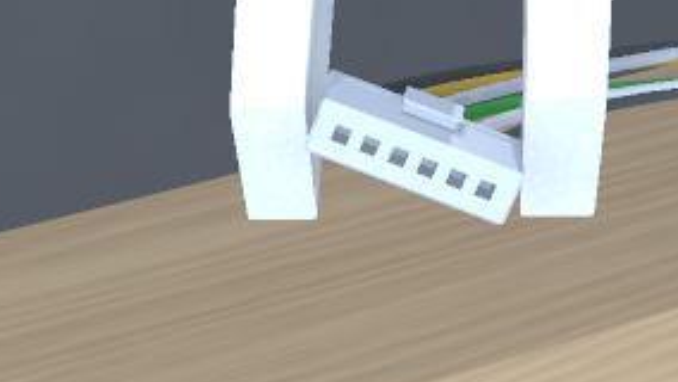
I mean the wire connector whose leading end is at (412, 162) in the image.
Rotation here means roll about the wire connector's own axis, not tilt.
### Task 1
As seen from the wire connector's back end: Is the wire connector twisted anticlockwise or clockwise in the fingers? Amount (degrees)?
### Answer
Anticlockwise, 22°

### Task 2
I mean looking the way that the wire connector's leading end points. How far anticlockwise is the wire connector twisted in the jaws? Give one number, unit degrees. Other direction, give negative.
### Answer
+22
